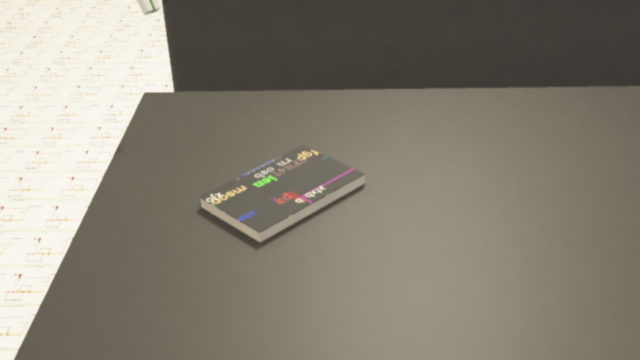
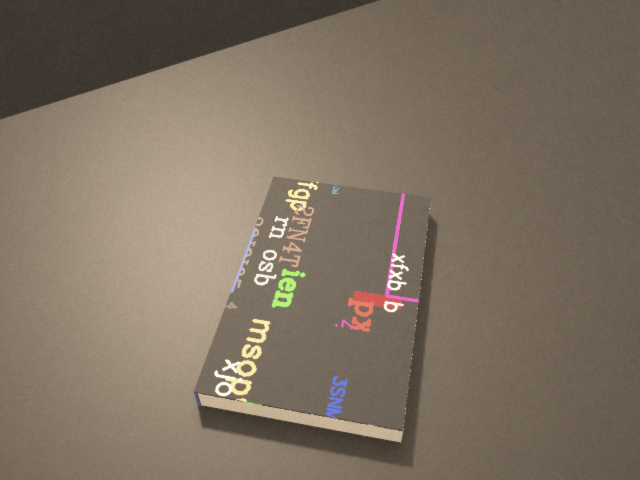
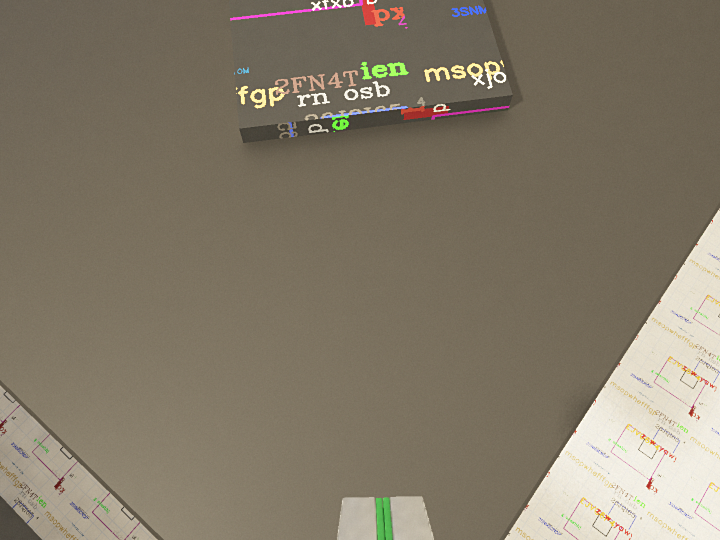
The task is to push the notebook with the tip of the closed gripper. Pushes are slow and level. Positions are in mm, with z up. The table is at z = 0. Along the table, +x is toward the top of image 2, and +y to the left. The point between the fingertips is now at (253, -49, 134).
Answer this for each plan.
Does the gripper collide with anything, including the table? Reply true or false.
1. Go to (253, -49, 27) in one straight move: false
